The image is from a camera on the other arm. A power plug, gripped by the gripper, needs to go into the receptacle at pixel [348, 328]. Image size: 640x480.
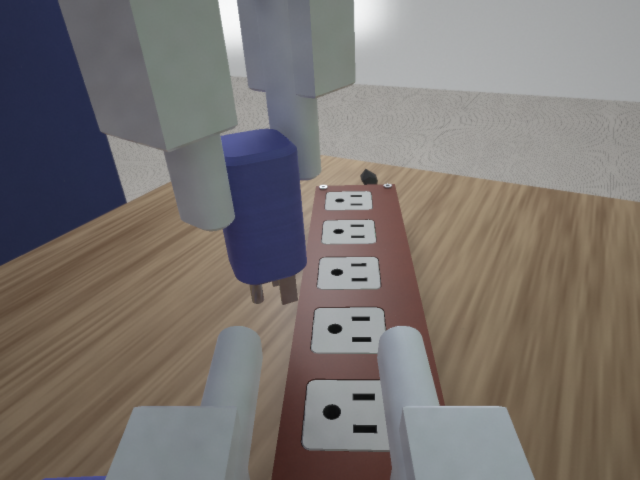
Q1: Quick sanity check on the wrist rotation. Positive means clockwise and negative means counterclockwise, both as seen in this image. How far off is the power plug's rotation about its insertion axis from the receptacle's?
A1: -25°

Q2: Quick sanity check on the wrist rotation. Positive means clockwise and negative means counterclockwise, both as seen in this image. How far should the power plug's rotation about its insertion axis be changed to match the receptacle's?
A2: 25°

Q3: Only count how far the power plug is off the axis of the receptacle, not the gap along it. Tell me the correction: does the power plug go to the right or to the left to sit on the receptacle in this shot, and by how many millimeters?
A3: To the right, 30 millimeters

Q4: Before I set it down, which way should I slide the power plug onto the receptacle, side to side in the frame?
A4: Right
